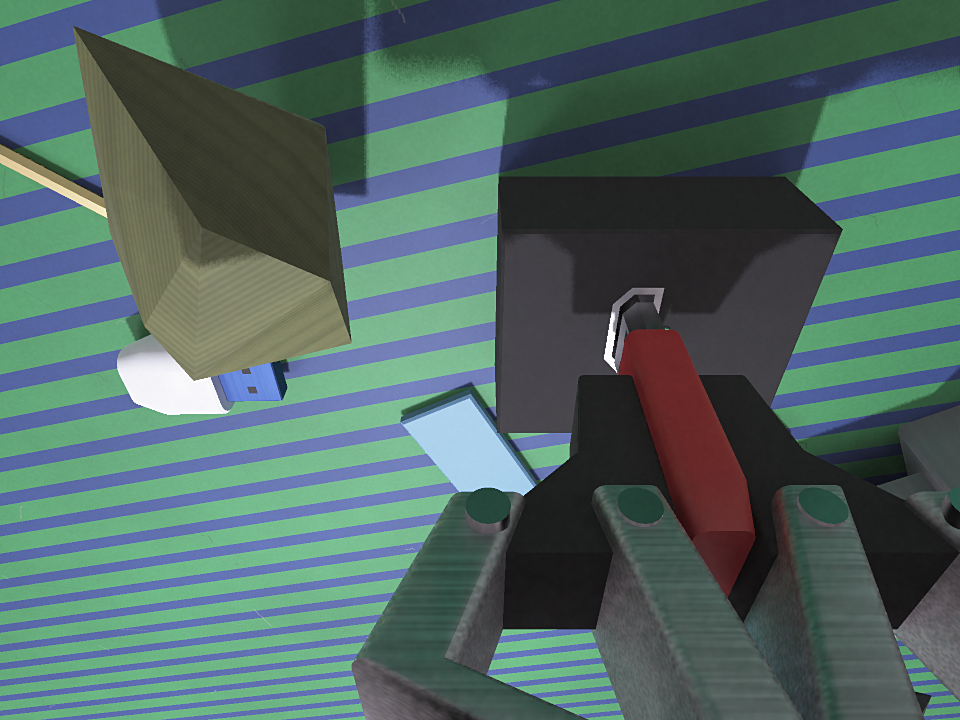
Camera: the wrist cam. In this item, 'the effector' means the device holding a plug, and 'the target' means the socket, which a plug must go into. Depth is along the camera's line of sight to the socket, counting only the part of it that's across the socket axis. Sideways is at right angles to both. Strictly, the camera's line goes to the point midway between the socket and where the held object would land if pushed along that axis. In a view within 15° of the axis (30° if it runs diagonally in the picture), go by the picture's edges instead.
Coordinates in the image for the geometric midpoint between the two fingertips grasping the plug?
(653, 414)

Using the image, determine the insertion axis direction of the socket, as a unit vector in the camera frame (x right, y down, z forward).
[0.00, -0.61, 0.79]

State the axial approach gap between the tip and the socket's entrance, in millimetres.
1.7

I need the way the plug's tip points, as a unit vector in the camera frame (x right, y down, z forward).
[0.00, -0.62, 0.79]

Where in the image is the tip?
(631, 338)

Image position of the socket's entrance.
(631, 332)

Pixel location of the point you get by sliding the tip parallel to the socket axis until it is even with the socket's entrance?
(629, 332)

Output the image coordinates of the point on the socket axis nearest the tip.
(633, 338)

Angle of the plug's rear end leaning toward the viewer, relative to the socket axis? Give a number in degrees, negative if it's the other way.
0

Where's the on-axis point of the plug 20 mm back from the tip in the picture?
(661, 423)
